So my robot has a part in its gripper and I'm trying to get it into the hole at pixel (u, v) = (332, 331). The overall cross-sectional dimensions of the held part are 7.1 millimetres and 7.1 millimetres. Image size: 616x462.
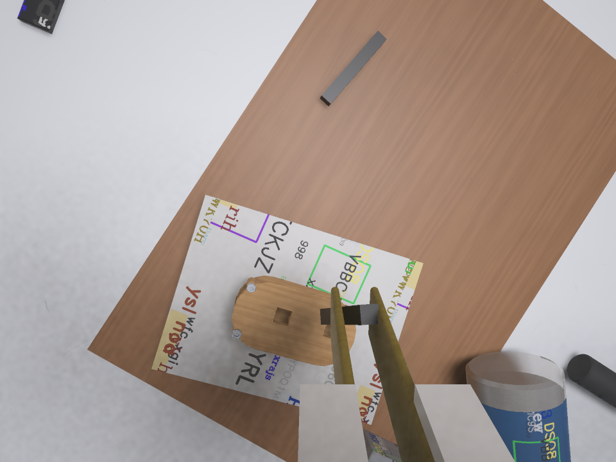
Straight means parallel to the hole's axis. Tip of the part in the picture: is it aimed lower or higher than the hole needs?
lower
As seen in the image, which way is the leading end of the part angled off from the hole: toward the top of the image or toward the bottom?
bottom
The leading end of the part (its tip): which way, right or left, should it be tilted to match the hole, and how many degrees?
Right, 8.0°
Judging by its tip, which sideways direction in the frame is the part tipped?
Left
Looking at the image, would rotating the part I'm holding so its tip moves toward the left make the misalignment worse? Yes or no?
Yes
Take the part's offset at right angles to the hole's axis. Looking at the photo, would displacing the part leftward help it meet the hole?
No
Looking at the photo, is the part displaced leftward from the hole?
Yes
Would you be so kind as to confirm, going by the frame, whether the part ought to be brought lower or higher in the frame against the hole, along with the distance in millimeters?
Lower, 15.8 mm
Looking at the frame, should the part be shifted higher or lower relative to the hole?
Lower
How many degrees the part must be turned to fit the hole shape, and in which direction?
18.4° clockwise
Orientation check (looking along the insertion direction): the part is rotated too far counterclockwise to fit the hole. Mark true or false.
True
